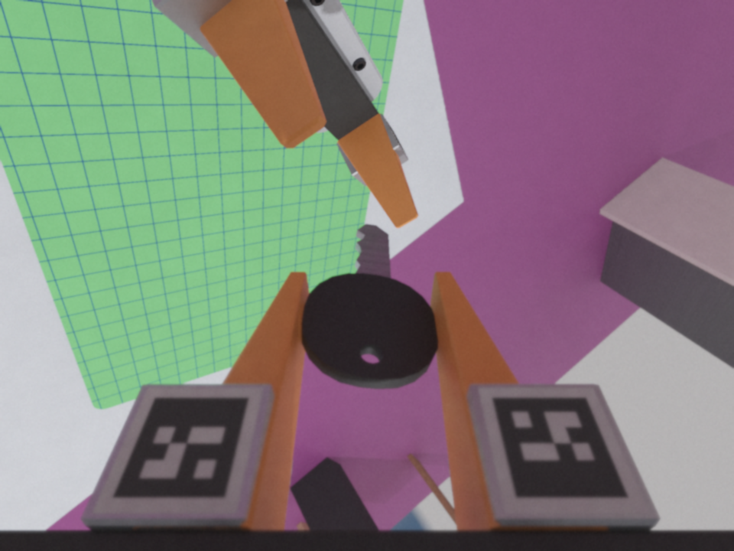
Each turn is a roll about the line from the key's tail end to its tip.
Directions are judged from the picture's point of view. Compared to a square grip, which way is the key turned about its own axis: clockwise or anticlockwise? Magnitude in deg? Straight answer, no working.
10 degrees clockwise
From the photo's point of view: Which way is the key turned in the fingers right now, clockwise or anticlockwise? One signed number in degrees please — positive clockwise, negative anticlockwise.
10
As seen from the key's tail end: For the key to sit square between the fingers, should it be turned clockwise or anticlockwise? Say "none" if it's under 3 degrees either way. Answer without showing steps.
Anticlockwise
